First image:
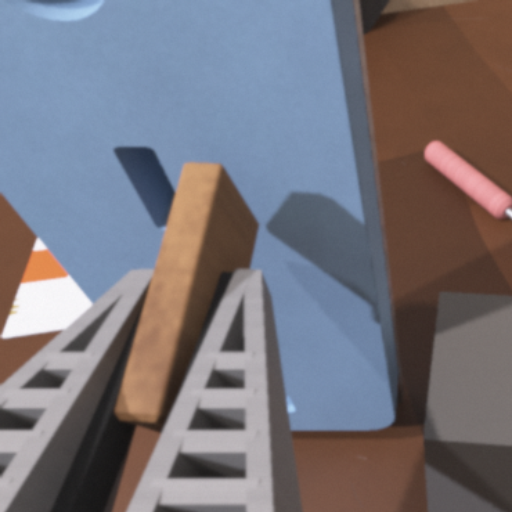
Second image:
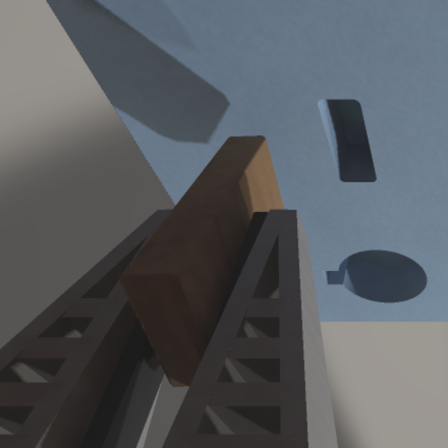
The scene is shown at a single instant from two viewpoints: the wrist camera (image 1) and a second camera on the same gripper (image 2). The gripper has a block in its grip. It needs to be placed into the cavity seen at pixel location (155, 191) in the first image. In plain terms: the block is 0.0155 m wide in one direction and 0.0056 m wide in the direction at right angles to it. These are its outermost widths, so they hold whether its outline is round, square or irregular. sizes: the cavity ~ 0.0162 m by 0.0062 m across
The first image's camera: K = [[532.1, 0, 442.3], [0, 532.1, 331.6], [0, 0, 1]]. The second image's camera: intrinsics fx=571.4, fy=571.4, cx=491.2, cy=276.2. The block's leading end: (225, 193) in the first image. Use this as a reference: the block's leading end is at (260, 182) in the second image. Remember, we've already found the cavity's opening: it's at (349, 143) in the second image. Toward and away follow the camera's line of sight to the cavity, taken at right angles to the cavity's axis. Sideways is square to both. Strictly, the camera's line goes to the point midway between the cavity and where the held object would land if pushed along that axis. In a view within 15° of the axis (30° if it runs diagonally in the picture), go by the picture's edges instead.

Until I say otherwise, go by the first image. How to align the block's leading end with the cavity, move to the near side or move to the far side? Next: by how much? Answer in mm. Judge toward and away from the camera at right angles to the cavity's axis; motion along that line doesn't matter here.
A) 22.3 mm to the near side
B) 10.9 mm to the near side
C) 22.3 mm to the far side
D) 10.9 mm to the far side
D
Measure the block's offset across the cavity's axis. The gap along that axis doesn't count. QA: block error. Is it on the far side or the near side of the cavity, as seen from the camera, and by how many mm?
Near side, 10.9 mm
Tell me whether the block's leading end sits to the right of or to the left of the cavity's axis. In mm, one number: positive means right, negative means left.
8.8
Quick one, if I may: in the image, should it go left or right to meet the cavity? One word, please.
left
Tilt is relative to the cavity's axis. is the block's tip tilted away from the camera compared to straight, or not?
no
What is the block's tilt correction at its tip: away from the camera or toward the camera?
The tip needs 15.8° away from the camera.
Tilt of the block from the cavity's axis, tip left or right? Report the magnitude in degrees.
Left, 6.9°
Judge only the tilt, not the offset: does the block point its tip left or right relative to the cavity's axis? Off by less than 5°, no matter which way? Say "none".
Left
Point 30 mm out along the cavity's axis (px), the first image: (78, 343)
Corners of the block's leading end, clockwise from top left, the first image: (190, 161), (220, 163), (255, 219), (230, 218)
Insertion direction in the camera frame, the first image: [0.00, -0.80, 0.60]
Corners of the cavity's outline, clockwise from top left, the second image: (316, 99), (359, 99), (377, 182), (340, 182)
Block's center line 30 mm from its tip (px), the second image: (190, 305)
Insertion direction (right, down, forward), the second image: [0.00, -0.80, 0.60]
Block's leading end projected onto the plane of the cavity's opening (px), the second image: (267, 161)
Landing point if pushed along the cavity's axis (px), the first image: (233, 173)
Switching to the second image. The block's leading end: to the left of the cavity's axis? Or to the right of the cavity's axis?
Left
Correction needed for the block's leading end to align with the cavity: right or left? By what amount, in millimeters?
Right, 10.7 mm
